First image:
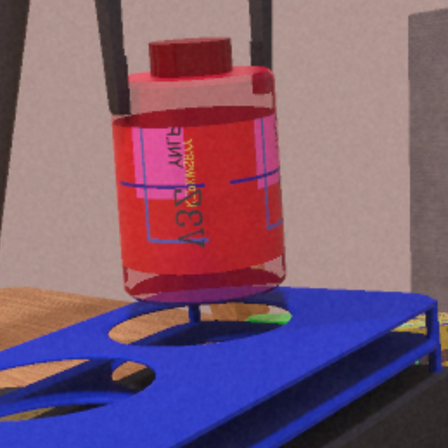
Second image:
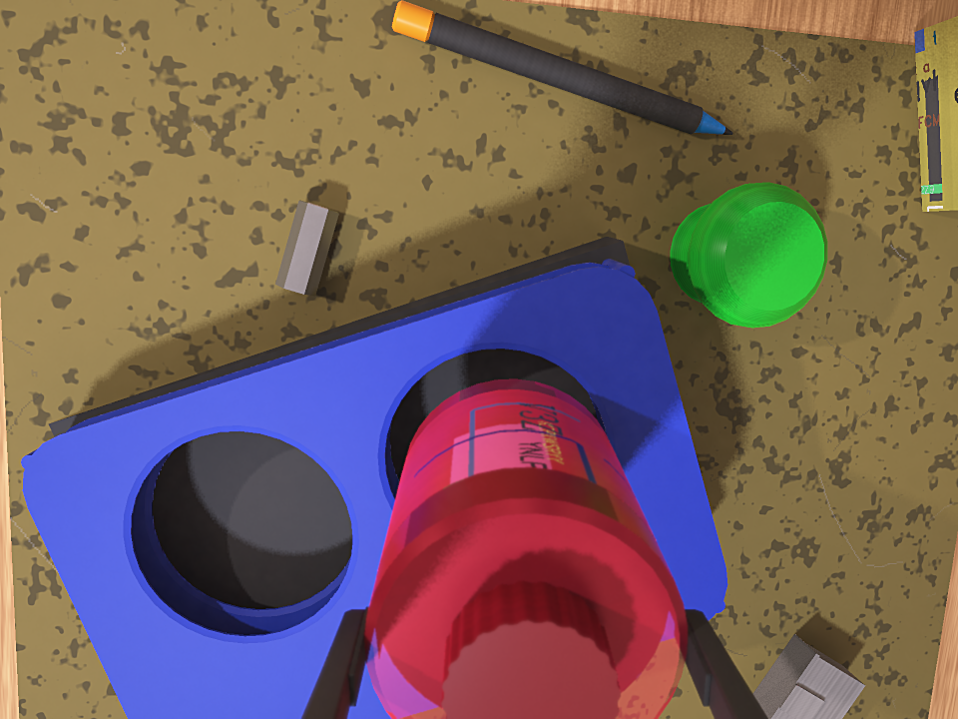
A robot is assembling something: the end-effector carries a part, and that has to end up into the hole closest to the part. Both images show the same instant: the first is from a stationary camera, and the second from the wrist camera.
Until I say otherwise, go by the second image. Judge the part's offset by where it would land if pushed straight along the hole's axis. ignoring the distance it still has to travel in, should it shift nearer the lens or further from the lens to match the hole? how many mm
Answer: nearer the lens, 2 mm

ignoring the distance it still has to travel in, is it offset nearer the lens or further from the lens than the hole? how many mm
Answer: further from the lens, 2 mm

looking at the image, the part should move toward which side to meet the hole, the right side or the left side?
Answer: the left side

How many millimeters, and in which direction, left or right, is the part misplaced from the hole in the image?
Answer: 3 mm, right

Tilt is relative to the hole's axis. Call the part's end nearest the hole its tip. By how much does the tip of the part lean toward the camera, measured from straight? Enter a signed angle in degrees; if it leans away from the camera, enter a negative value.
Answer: 3°
